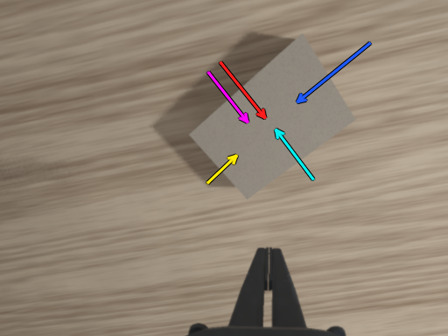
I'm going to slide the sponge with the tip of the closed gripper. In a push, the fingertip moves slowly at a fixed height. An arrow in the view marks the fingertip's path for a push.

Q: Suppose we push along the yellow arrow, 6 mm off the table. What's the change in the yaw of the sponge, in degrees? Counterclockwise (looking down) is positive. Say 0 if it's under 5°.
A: 0
